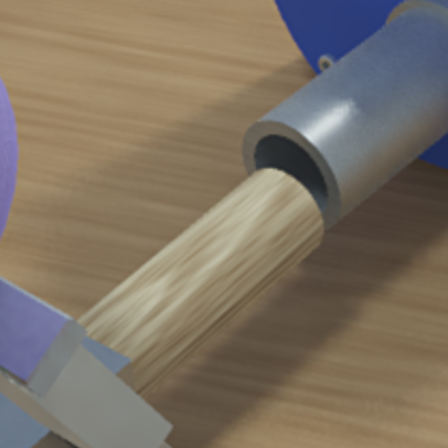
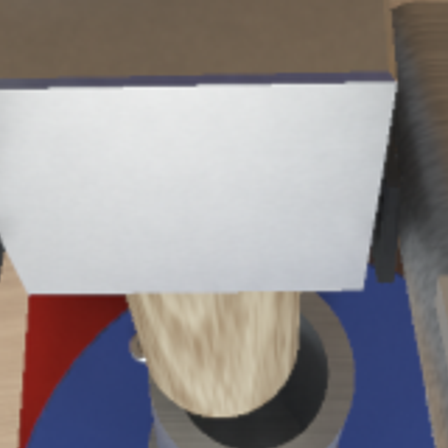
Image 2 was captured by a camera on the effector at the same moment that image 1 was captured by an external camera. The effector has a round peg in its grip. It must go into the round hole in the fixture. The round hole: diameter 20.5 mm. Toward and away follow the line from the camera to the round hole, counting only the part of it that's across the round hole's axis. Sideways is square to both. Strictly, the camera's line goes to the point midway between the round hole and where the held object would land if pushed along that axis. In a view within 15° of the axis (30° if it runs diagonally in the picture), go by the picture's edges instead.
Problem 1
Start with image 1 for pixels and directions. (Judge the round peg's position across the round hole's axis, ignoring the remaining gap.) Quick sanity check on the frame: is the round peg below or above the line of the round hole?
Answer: Below
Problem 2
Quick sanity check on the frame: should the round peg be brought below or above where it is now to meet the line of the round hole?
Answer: Above
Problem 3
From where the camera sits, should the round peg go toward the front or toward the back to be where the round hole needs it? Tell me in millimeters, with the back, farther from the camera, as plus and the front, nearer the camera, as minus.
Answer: +1 mm
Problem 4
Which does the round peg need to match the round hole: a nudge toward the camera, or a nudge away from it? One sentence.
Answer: It needs a nudge away from the camera.
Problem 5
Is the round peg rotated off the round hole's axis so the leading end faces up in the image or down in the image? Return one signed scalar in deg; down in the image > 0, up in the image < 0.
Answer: -2
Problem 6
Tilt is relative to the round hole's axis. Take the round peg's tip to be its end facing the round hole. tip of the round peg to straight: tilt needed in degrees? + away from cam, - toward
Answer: -2°
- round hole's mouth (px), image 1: [290, 176]
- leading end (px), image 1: [285, 209]
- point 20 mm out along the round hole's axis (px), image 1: [228, 224]
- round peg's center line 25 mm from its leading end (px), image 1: [209, 275]
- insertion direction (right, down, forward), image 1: [0.63, -0.45, 0.63]
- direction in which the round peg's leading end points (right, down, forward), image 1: [0.60, -0.46, 0.65]
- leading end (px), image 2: [220, 336]
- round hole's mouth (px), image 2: [251, 370]
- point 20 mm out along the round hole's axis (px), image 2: [256, 326]
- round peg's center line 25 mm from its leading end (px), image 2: [212, 274]
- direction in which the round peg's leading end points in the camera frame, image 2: [0.04, 0.55, 0.84]
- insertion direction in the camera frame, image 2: [0.00, 0.55, 0.84]
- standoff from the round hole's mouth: 7 mm
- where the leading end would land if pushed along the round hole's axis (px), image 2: [220, 350]
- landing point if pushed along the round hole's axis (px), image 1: [306, 193]
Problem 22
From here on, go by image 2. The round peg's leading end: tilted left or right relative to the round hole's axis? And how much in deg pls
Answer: 2° right
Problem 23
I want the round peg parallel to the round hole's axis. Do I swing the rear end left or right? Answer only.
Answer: right
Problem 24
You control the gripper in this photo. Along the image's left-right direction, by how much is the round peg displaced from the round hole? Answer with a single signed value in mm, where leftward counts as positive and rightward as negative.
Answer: +4 mm
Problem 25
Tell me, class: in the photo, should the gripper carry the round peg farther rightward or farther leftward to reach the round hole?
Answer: It should carry it farther rightward.
